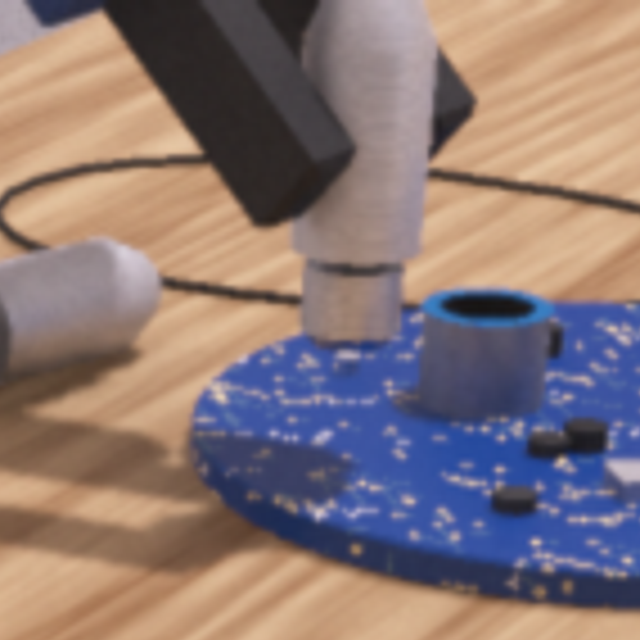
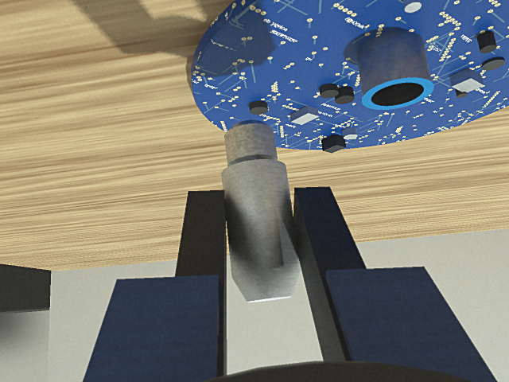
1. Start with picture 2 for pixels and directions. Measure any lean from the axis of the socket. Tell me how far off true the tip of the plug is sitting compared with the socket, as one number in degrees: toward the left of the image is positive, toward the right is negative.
3°
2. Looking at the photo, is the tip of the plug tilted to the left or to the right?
To the left.
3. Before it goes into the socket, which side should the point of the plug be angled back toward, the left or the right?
It should be angled back toward the right.
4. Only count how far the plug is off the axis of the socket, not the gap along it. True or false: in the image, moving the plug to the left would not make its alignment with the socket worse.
False
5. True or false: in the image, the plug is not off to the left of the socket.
False
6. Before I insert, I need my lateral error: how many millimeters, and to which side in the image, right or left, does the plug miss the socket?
45.1 mm, left
